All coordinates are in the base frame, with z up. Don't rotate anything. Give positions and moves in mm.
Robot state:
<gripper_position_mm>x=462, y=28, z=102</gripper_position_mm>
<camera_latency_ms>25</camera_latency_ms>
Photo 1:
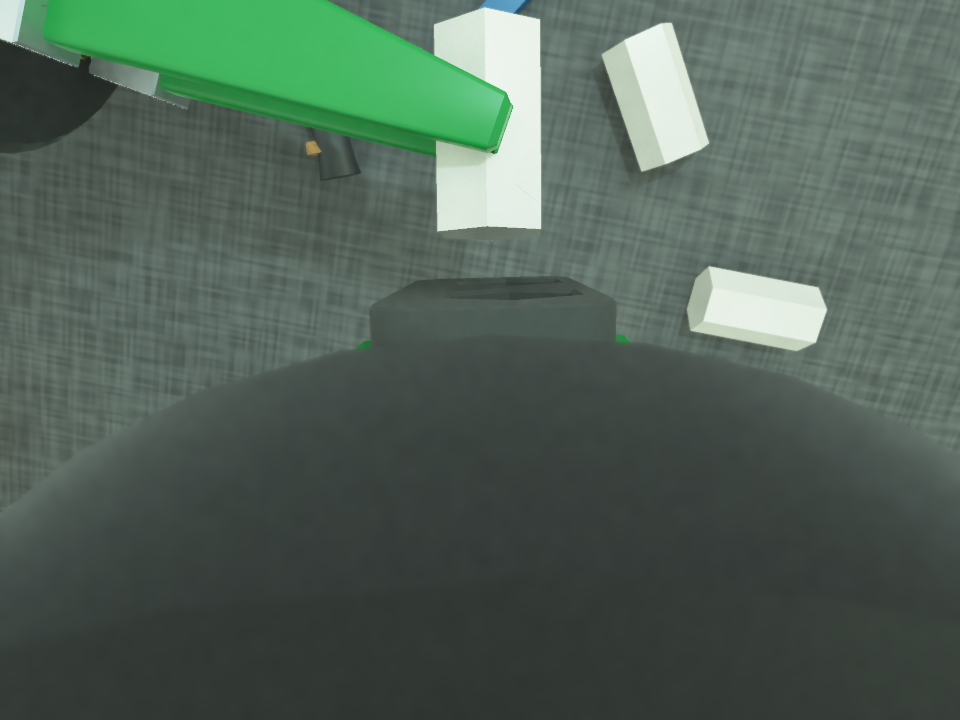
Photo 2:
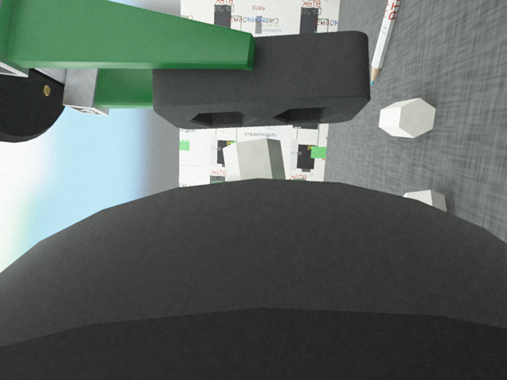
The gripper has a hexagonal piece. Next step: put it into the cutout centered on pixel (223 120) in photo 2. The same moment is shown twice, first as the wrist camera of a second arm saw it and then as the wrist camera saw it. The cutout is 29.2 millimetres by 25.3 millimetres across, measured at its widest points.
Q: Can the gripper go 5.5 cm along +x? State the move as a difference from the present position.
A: x=55, y=0, z=0
